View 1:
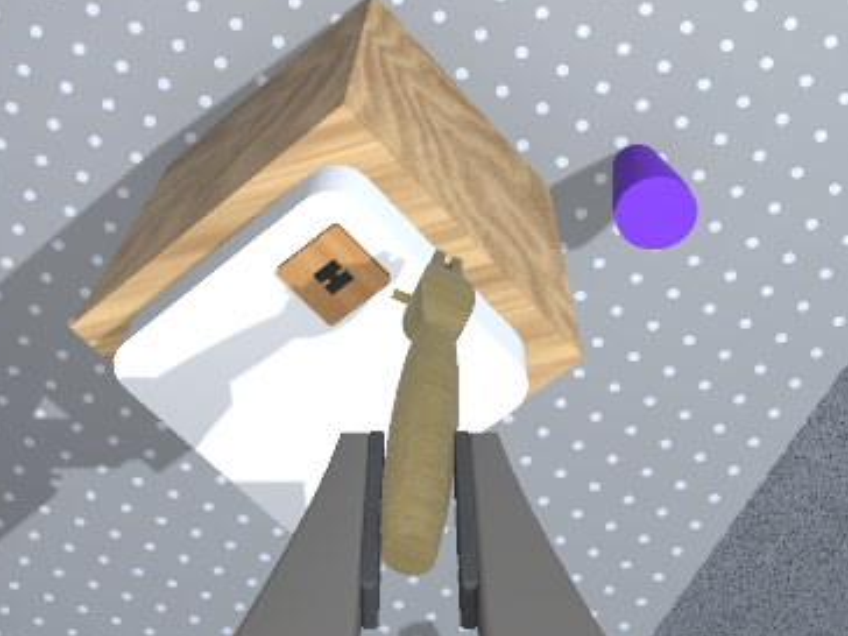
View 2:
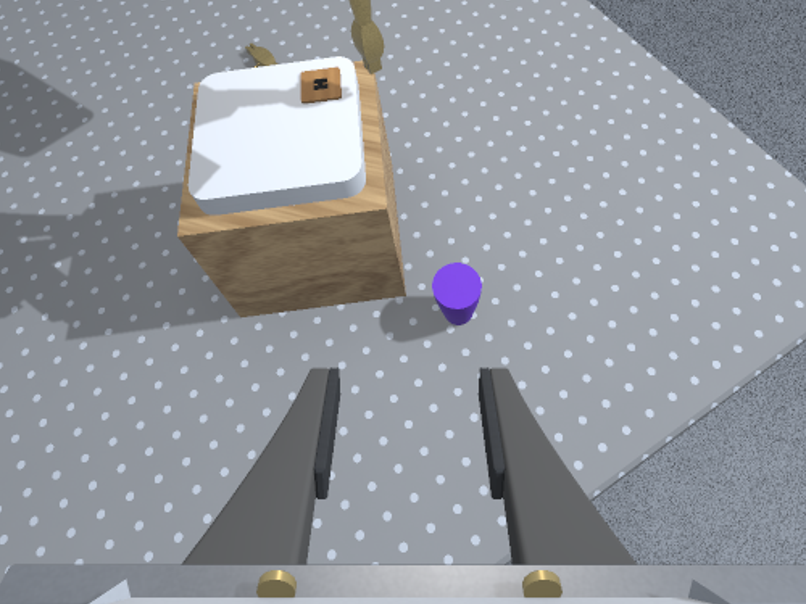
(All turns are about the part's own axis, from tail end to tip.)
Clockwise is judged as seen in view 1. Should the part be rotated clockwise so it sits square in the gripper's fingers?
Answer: No

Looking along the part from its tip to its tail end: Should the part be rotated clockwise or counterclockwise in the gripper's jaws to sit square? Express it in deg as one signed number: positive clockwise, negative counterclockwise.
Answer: 23
